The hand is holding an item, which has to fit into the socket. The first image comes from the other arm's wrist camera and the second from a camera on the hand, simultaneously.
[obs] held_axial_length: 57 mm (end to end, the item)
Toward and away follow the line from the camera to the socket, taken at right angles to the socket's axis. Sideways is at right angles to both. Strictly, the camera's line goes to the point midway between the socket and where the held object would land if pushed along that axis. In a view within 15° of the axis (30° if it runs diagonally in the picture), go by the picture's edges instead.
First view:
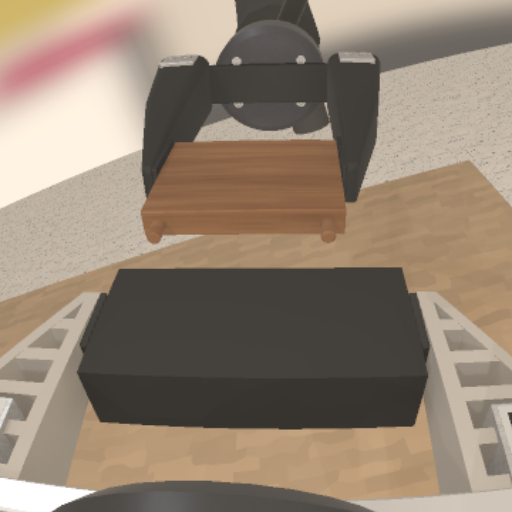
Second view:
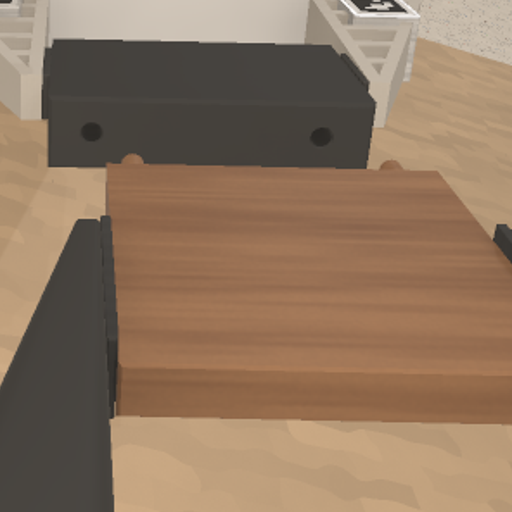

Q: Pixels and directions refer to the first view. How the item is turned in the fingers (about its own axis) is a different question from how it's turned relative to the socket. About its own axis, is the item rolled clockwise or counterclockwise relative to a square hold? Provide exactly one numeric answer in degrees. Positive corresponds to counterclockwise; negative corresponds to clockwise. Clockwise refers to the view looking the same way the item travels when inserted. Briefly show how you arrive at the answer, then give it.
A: Across its leading end, its midline runs from [146, 239] to [335, 237]
Square in the fingers, that would run from [146, 239] to [335, 237]
So it's rolled about 0°
=> 0

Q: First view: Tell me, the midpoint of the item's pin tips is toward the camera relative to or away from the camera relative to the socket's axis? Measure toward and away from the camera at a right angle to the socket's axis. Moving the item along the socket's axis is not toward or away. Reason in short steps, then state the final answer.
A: The first view: leading end at [239, 238], socket at [262, 291]
The second view: leading end at [260, 165], socket at [206, 135]
Let g be the gap along the axis, d the offset away from the first view's camera, and s the offset to the right in the first view
s ≈ -7.6 mm
In the first view it looks 13.8 mm out along the axis: 0.65 g - 0.76 d - 0.04 s = 13.8
In the second view it looks 8.0 mm out along the axis: 0.48 g + 0.86 d - 0.16 s = 8.0
Solving: g = 18.1 mm, d = -2.2 mm
=> Toward

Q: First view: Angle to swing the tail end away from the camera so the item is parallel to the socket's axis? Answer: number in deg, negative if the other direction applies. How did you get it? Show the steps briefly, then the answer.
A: Leading end at [239, 238]
50 mm back along its center line: [253, 158]
If it were straight, that would be at [253, 158]
The difference has a component of 0.1 px toward the camera
At about 2.56 px/mm, that's 0.1 / 2.56 = 0.0 mm
Its tail end leans asin(0.0 / 50) = 0° that way
=> 0
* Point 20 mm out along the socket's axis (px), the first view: [266, 244]
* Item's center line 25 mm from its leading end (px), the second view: [292, 243]
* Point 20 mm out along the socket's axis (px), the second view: [222, 185]
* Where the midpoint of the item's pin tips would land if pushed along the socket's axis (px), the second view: [242, 121]
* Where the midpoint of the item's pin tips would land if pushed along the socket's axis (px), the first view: [232, 280]
